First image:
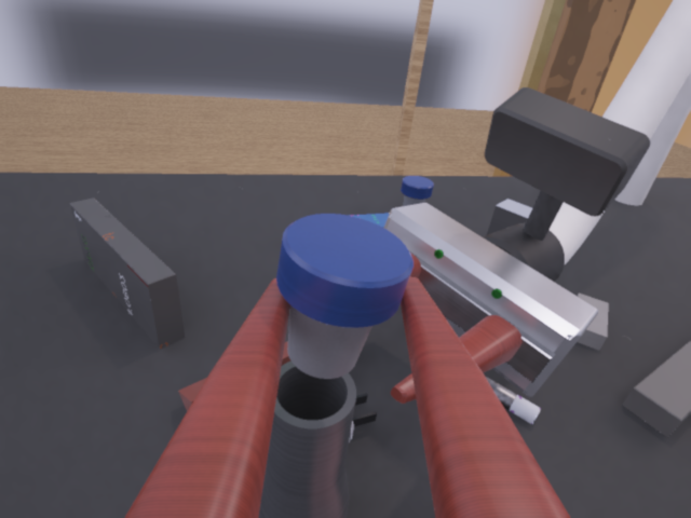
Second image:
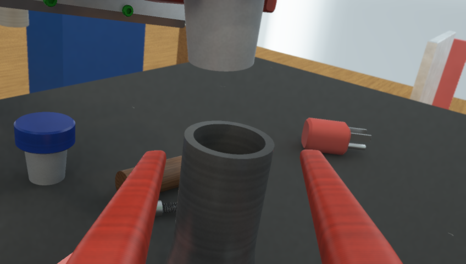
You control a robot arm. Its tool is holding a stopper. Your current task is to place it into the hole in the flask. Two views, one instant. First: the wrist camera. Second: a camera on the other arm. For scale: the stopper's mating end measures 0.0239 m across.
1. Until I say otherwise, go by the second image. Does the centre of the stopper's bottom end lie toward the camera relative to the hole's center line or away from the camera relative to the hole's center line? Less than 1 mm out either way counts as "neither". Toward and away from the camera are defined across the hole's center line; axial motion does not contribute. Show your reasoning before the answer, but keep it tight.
The second image: tip at (221,60), hole at (229,138)
The first image: tip at (322,351), hole at (312,389)
Let g be the gap along the axis, d the offset away from the second image's camera, and s the offset to the right in the second image
s ≈ -6.2 mm
In the second image it looks 24.0 mm out along the axis: 0.92 g + 0.4 d + 0.01 s = 24.0
In the first image it looks 11.1 mm out along the axis: 0.65 g - 0.53 d + 0.55 s = 11.1
Solving: g = 24.8 mm, d = 3.1 mm
Final answer: Away
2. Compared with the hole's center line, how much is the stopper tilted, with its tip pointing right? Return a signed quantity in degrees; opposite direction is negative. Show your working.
Tip at (221,60)
10 mm back along its center line: (222,28)
If it were straight, that would be at (225,28)
The difference has a component of 2.5 px left
At about 3.26 px/mm, that's 2.5 / 3.26 = 0.8 mm
Its tail end leans asin(0.8 / 10) = 5° that way, so its tip points right
Final answer: 5
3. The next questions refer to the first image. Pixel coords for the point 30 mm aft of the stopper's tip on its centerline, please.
(343,268)
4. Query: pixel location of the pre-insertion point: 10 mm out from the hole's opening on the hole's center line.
(313,369)
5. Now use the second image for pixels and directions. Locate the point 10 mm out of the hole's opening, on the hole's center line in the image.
(233,110)
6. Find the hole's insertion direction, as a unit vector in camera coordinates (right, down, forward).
[-0.14, 0.91, 0.38]
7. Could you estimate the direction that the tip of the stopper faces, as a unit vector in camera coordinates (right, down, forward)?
[-0.06, 0.89, 0.46]
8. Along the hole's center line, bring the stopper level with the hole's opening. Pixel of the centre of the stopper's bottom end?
(211,132)
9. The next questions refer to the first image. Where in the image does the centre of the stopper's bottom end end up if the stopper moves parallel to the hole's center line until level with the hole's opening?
(317,406)
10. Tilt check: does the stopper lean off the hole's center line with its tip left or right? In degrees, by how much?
Left, 7 degrees
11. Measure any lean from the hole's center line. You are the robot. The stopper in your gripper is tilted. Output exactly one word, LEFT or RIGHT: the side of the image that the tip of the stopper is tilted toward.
LEFT
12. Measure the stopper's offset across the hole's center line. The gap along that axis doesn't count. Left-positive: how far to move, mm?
2.2 mm
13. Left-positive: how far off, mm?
-2.2 mm
